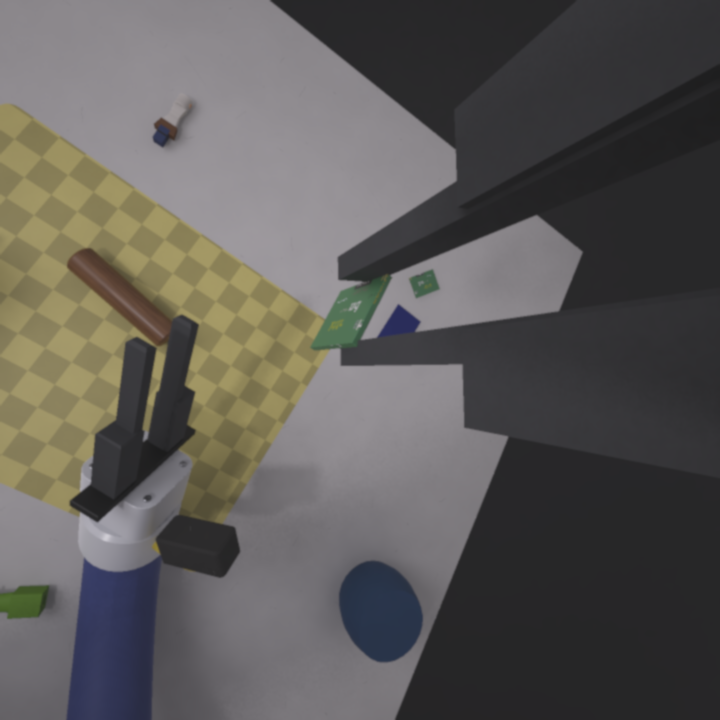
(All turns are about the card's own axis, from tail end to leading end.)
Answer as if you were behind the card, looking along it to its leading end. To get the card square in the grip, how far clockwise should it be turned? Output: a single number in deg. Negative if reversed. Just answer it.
-31.4
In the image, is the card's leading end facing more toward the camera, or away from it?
away
